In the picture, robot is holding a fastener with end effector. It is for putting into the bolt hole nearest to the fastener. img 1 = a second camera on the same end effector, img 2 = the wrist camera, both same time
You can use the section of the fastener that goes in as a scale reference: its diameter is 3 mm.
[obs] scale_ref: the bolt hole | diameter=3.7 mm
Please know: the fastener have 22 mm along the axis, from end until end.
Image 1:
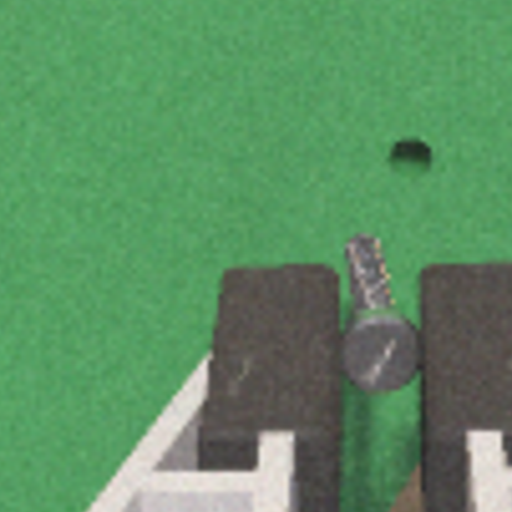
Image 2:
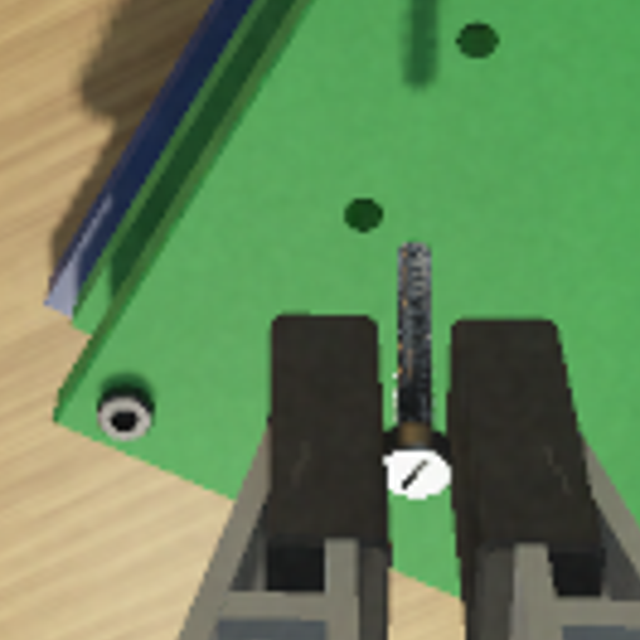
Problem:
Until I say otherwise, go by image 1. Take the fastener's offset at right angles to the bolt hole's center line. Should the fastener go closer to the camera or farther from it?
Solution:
Closer
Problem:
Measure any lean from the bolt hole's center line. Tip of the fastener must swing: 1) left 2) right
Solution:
2
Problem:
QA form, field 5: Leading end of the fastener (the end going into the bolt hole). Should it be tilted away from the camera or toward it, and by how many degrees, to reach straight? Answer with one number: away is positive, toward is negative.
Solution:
-8°
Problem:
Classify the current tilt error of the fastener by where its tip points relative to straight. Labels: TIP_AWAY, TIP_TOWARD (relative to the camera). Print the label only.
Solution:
TIP_AWAY
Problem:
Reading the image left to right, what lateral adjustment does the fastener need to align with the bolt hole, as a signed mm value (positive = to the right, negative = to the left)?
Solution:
+4.0 mm
